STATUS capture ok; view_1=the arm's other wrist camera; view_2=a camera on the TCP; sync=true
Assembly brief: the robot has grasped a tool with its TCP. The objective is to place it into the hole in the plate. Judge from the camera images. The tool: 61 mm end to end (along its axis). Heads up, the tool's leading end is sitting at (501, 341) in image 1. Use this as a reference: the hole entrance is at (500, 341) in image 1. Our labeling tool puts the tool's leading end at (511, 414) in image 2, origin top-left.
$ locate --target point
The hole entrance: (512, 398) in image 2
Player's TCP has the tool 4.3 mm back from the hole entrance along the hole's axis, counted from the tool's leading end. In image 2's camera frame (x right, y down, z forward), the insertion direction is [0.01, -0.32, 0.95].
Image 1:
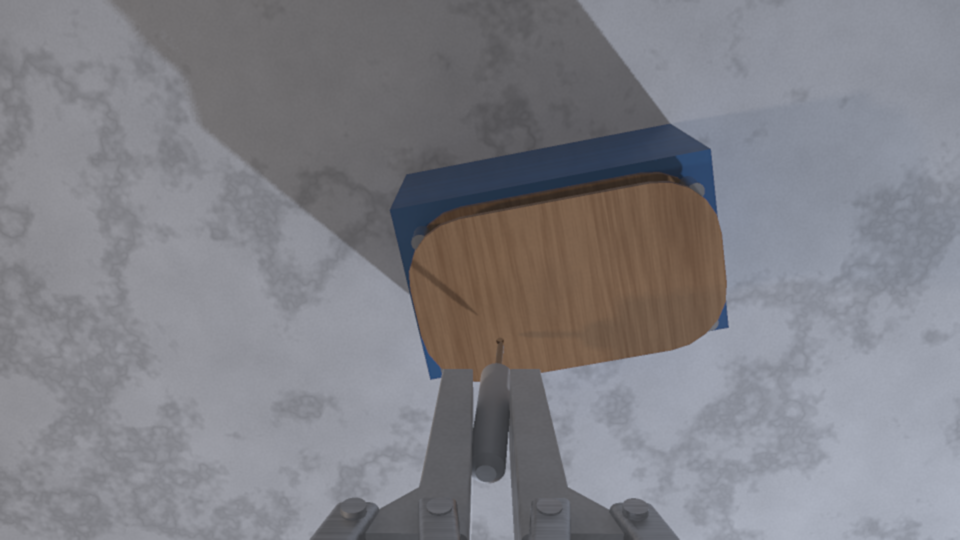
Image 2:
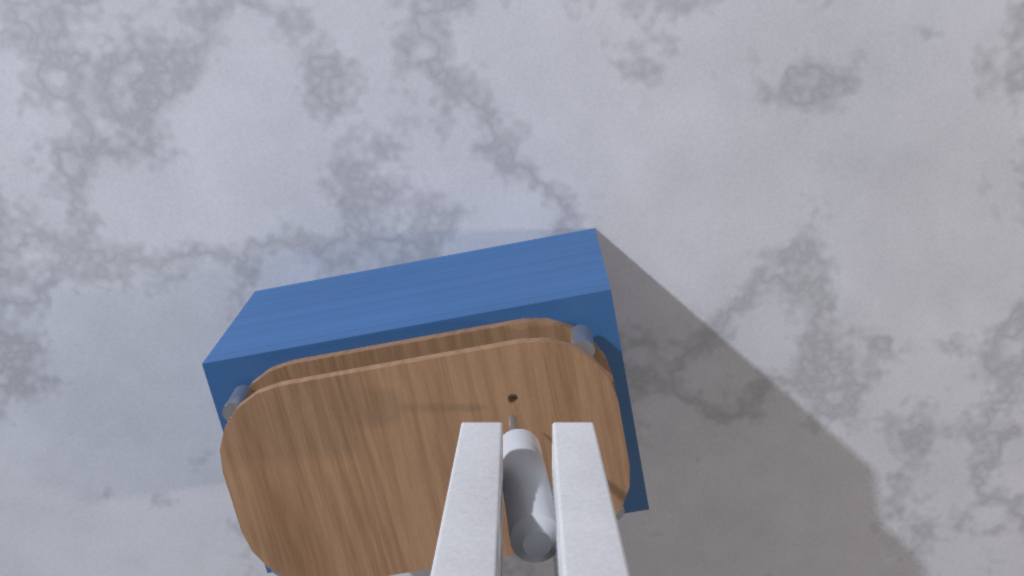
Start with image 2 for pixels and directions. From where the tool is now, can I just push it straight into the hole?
No. Tilt the tool's tail end 4° to the left and 5° further from the camera, pivoting on its leading end. Shift the tool 1.8 mm nearer to the camera. Then guide it straight in.
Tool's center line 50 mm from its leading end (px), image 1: (489, 444)
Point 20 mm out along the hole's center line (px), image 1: (501, 370)
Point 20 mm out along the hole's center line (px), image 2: (512, 439)
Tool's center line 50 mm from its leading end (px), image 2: (531, 515)
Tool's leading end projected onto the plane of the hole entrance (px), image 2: (511, 406)
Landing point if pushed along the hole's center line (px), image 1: (500, 335)
